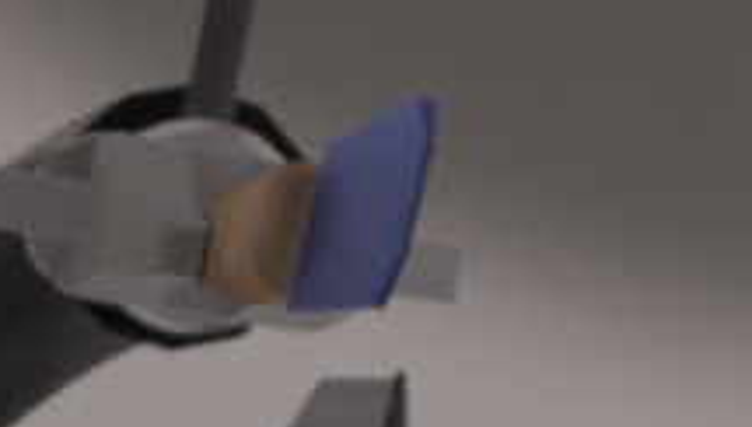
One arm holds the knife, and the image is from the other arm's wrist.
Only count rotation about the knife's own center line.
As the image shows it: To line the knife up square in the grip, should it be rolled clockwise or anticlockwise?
anticlockwise

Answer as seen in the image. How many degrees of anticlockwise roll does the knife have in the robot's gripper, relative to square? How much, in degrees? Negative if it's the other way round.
-4

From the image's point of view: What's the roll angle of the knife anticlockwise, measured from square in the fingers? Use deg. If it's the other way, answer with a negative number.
-4

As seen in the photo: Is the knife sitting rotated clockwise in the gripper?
yes
